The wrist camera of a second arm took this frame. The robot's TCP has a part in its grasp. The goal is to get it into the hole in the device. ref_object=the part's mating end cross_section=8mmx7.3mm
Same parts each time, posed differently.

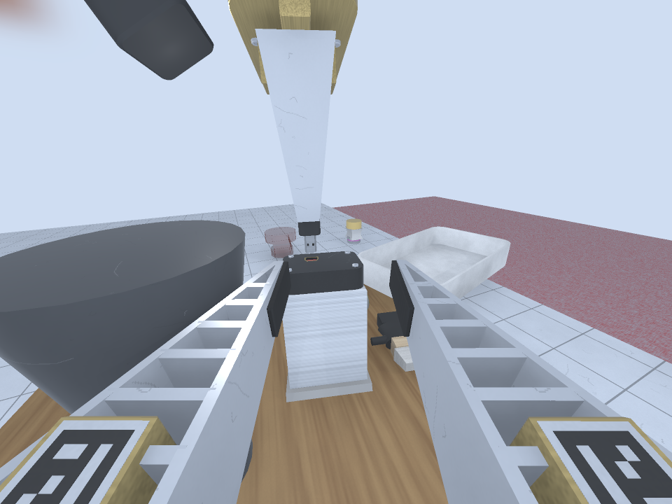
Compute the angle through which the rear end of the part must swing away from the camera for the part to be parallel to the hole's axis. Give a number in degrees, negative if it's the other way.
0

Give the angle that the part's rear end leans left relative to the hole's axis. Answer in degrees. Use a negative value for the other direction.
0
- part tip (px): (311, 251)
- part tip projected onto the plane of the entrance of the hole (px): (311, 259)

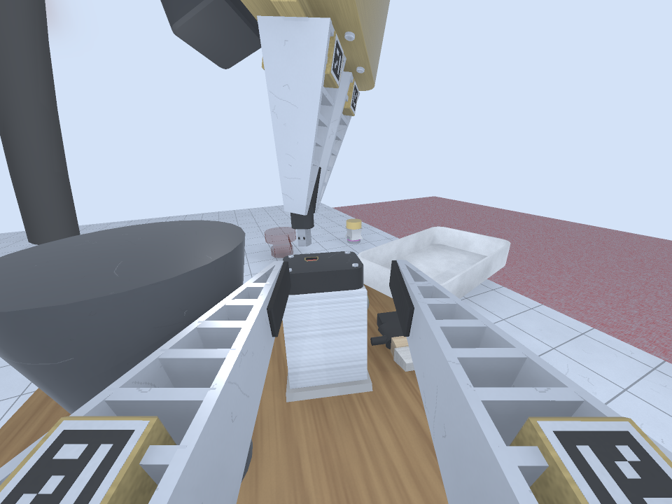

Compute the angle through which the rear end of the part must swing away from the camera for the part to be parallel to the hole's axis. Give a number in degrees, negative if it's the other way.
0

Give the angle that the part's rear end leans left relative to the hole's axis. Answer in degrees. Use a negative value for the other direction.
0
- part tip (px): (304, 245)
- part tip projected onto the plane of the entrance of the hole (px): (305, 259)

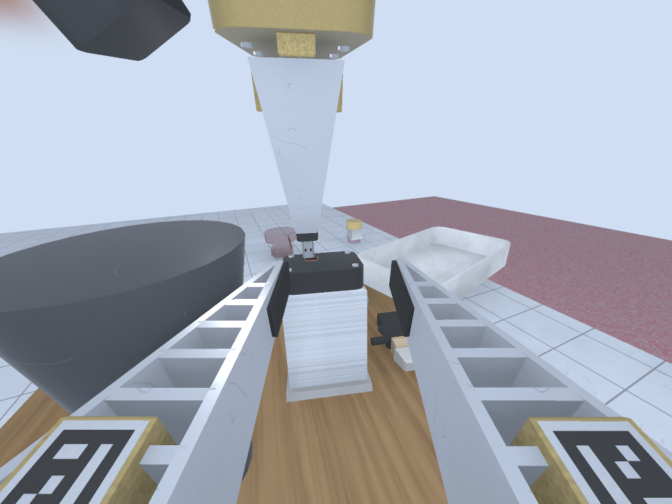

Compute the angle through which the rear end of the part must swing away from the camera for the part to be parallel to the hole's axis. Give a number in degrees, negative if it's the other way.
0

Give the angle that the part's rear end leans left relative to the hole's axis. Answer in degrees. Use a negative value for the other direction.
0
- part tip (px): (308, 256)
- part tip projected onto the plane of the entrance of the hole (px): (308, 259)

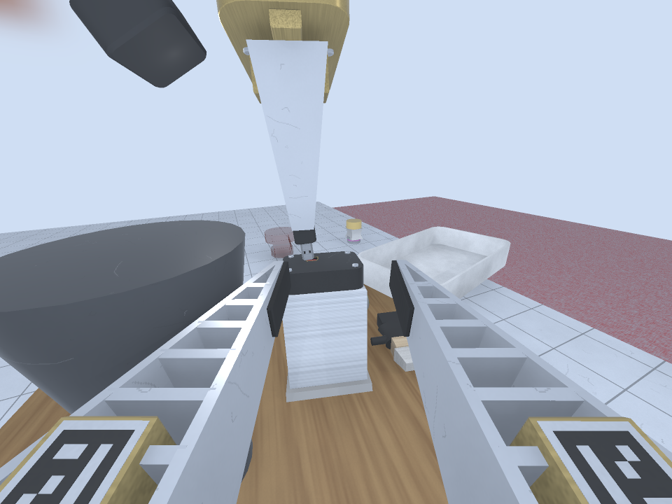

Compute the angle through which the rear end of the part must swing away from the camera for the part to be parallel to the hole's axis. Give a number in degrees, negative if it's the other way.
+4

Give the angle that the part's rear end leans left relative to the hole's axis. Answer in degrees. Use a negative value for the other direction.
+5
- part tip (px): (308, 258)
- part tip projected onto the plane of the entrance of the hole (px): (308, 259)

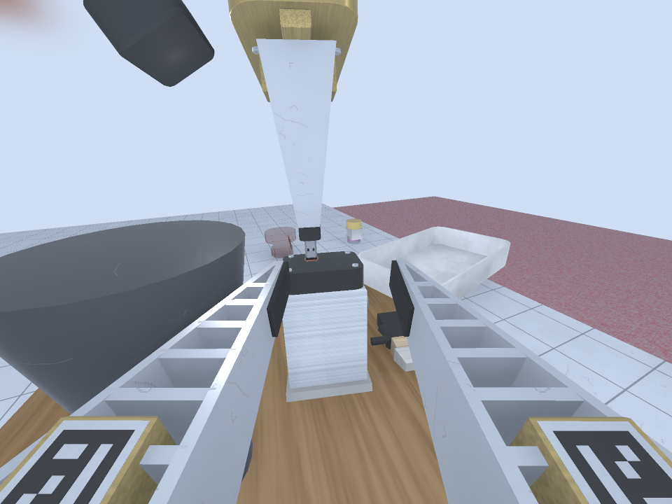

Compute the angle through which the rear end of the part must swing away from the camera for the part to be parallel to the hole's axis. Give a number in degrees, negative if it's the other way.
0

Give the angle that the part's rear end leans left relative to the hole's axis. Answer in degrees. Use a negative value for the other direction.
0
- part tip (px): (311, 256)
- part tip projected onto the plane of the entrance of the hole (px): (311, 259)

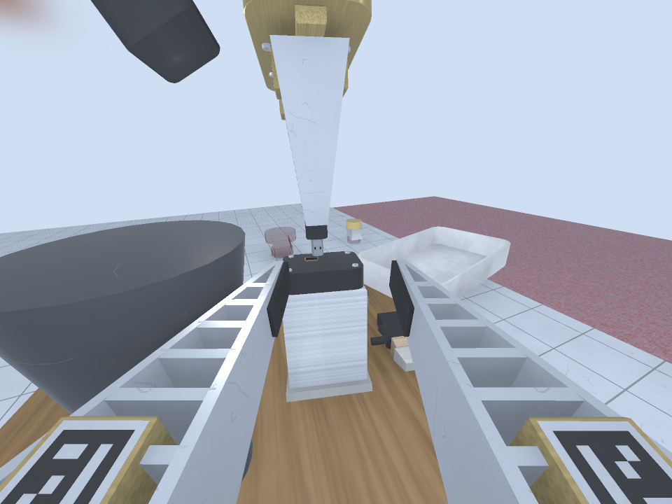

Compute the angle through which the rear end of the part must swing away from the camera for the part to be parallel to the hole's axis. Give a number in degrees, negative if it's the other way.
+2

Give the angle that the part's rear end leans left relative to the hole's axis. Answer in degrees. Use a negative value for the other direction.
0
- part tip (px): (317, 254)
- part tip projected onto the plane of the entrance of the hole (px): (318, 258)

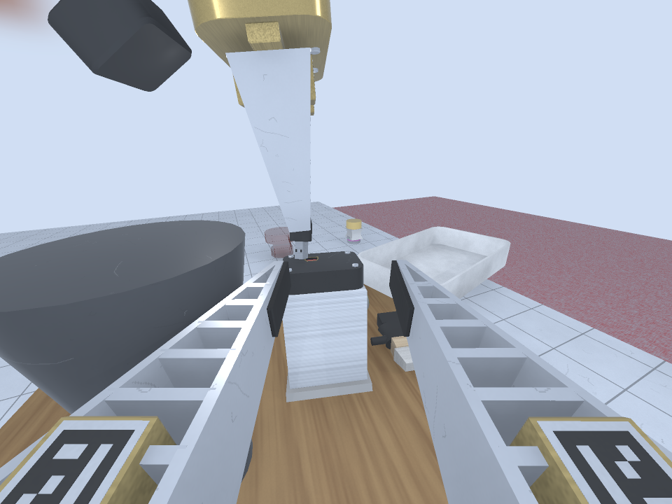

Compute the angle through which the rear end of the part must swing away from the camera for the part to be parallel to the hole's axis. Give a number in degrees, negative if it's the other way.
-10

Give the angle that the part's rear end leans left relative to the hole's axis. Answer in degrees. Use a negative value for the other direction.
-5
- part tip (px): (300, 258)
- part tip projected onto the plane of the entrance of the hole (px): (300, 260)

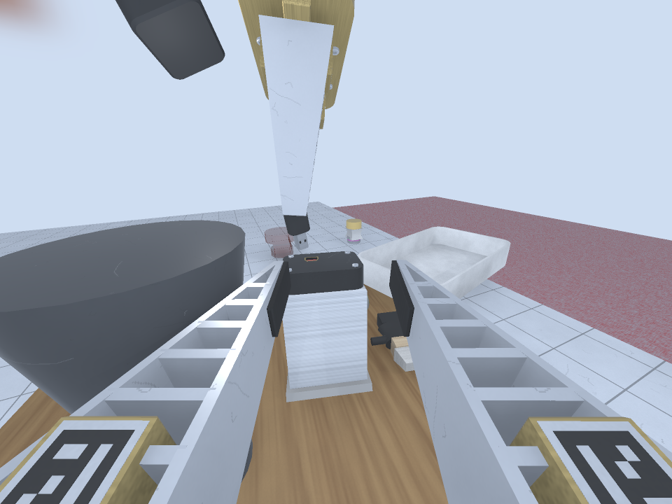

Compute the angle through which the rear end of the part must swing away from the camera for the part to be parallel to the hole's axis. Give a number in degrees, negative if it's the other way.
+14

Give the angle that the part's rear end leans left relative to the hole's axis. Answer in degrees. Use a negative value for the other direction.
+7
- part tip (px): (302, 246)
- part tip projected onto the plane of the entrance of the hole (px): (303, 259)
